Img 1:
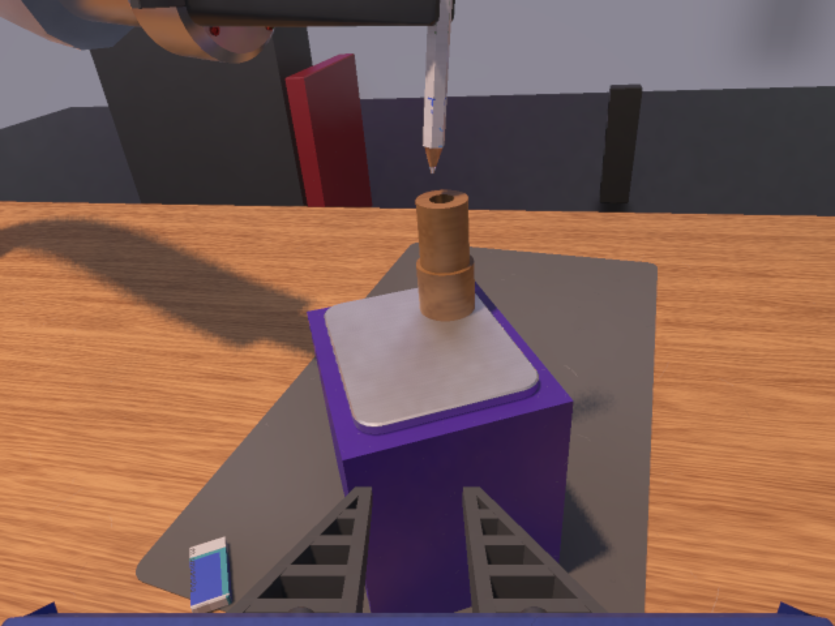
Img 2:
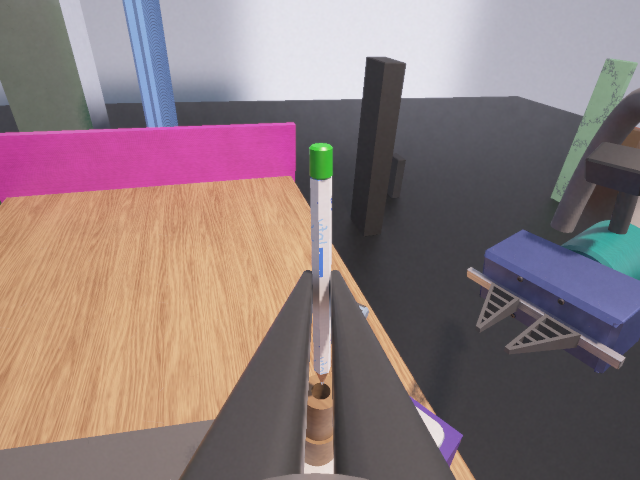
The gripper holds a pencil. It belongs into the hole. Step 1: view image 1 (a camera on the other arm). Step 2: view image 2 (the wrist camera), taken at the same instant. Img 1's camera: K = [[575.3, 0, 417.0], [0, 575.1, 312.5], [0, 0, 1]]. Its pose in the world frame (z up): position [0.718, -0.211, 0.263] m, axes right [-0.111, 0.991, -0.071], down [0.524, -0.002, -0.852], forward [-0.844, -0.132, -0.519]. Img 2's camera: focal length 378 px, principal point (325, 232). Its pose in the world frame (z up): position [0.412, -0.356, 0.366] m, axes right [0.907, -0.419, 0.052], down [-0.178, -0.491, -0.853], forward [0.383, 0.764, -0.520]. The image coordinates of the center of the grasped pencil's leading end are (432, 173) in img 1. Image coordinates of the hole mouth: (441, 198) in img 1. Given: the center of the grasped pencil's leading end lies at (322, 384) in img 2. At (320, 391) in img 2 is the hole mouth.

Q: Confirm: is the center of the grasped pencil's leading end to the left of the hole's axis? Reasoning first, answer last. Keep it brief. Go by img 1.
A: Bottom at (432, 173), hole at (441, 198)
Gap along the axis ≈ 11.3 mm
Pushed straight in, it lands at (433, 198)
Its miss has a component of 7.7 px to the left
Scale that way ≈ 2.27 px/mm
Offset = 7.7 / 2.27 = 3.4 mm
Answer: Yes
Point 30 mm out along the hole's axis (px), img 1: (438, 129)
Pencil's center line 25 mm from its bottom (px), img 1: (435, 113)
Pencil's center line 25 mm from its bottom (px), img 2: (322, 349)
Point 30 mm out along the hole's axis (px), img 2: (323, 355)
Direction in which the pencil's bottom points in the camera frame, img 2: [0.00, 0.90, 0.44]
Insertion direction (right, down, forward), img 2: [-0.05, 0.85, 0.52]
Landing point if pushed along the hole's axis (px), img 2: (321, 396)

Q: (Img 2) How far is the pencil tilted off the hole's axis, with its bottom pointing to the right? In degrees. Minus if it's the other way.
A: 3

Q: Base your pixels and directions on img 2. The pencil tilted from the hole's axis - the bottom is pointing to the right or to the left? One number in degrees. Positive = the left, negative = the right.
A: -3
